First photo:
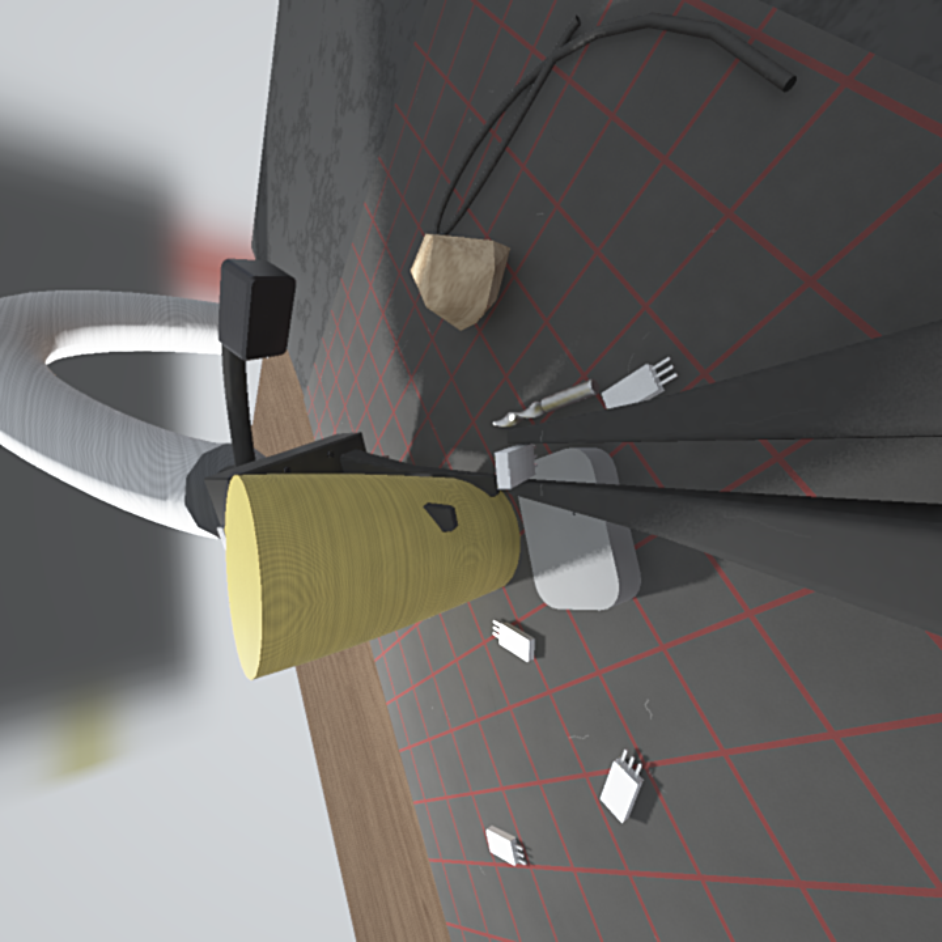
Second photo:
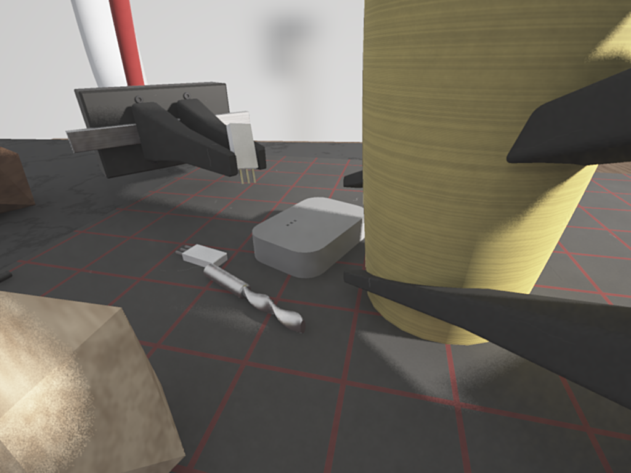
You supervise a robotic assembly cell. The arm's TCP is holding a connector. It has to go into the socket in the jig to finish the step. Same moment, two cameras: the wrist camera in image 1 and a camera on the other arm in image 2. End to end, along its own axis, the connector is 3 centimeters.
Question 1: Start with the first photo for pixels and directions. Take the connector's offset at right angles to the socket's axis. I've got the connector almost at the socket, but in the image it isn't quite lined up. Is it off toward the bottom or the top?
top
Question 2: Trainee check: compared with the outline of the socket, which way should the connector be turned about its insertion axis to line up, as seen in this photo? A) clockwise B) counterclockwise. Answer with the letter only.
B
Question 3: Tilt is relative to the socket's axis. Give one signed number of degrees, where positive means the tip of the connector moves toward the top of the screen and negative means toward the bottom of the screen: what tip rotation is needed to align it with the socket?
-10.6
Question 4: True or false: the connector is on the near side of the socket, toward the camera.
True
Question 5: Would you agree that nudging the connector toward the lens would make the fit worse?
Yes
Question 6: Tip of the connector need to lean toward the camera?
Yes
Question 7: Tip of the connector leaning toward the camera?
No
